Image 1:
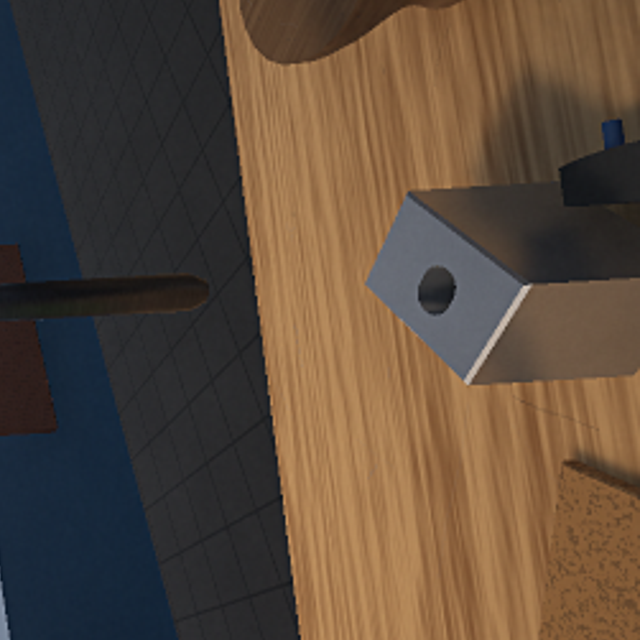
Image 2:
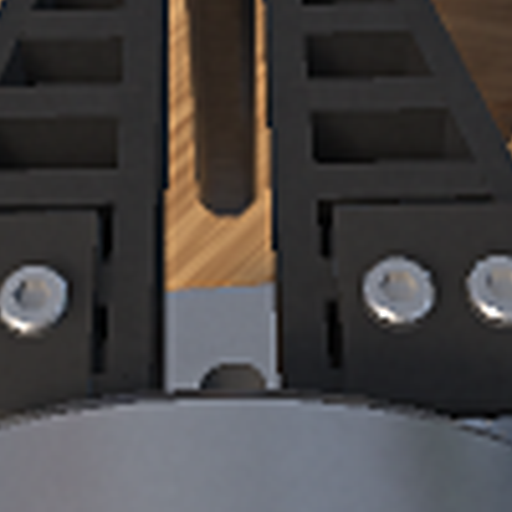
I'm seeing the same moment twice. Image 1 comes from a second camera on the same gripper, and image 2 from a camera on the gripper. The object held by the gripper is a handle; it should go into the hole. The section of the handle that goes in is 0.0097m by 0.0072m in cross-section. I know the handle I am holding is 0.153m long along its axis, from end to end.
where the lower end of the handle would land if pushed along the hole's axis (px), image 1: [422, 277]
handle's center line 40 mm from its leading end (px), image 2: [222, 49]
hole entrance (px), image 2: [233, 389]
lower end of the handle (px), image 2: [227, 206]
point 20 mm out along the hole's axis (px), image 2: [231, 334]
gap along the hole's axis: 52 mm
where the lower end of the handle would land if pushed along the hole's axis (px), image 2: [233, 363]
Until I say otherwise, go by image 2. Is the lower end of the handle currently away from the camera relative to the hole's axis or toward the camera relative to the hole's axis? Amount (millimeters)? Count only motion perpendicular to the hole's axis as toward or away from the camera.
away, 5 mm
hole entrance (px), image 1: [436, 290]
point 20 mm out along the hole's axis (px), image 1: [349, 296]
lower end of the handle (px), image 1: [204, 291]
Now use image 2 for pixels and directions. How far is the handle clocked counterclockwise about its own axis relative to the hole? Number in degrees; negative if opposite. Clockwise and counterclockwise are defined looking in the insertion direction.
-3
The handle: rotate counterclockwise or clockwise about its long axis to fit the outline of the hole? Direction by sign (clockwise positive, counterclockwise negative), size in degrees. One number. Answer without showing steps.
-3
